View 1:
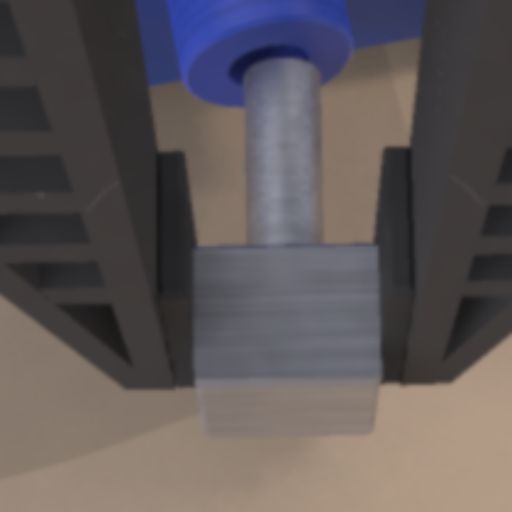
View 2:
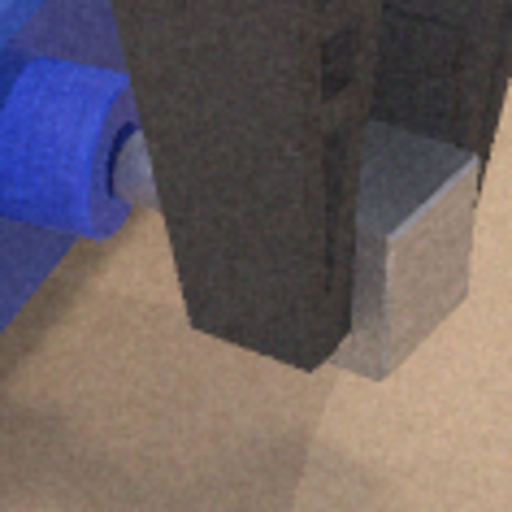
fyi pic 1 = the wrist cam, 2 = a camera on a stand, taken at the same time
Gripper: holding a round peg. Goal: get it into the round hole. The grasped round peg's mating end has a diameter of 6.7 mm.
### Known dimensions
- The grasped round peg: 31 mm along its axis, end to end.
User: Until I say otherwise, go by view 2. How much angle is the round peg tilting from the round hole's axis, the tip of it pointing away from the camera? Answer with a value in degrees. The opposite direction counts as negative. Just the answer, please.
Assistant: 8

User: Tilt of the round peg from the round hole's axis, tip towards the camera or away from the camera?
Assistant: Away

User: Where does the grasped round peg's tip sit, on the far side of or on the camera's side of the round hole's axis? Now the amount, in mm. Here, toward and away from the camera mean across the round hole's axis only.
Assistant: Far side, 1.4 mm

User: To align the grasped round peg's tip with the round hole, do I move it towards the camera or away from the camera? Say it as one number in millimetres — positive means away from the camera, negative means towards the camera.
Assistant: -1.4

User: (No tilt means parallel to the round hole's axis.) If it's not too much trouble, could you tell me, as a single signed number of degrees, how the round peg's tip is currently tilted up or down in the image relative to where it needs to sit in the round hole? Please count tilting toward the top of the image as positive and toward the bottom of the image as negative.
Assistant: +5°

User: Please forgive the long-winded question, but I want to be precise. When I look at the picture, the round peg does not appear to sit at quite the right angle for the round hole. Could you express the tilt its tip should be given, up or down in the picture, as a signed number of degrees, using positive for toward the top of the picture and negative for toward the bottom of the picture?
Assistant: -5°

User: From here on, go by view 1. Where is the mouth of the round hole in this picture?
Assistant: x=268, y=66

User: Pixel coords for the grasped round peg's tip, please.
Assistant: x=282, y=77

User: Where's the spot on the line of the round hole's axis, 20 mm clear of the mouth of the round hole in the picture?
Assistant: x=312, y=279

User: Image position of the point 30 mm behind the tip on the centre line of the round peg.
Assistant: x=288, y=404

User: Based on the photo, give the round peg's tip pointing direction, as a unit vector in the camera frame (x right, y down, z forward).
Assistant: [-0.02, -0.99, 0.17]

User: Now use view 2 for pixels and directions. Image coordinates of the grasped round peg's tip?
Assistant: x=133, y=165

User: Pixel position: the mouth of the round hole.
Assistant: x=121, y=160

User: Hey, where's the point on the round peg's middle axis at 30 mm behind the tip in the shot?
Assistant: x=426, y=267

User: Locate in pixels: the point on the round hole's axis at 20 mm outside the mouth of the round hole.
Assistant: x=330, y=208

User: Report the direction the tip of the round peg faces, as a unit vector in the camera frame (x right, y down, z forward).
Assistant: [-0.78, -0.32, 0.54]

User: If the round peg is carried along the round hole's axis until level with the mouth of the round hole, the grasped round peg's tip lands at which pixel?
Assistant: x=126, y=163

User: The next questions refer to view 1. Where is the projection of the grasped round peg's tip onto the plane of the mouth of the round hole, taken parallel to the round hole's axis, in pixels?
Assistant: x=280, y=69

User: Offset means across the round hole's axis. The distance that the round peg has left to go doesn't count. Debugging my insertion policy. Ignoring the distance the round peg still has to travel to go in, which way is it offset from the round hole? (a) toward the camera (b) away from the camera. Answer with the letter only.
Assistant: b

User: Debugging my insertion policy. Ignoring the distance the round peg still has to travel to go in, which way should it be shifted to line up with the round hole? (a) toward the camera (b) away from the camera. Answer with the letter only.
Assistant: a
